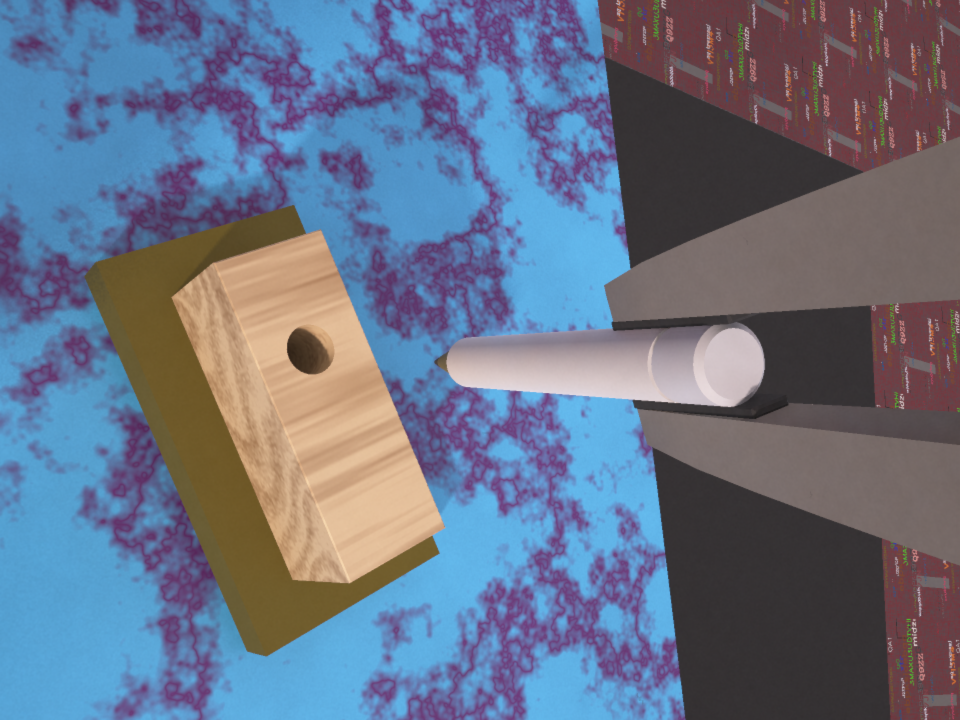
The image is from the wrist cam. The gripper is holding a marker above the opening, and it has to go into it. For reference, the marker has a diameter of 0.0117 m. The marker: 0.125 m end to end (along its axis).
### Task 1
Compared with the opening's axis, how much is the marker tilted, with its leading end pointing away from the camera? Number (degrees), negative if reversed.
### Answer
14.6
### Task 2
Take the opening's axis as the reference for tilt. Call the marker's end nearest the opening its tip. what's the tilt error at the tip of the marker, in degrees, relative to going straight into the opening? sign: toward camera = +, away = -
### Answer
-14.6°
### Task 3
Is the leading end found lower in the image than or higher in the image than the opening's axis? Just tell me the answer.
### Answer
lower
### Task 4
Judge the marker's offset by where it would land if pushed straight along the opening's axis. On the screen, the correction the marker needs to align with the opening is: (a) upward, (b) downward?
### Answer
(a) upward
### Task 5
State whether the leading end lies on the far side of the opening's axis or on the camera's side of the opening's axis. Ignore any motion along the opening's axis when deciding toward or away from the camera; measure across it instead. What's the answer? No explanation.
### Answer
far side
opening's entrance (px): [310, 349]
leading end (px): [436, 362]
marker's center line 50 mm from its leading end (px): [513, 362]
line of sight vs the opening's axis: 25.4°
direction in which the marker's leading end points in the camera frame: [-0.37, 0.00, 0.93]
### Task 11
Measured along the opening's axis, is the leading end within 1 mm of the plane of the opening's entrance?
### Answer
no
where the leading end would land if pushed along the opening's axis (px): [422, 366]
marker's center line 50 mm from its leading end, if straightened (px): [553, 322]
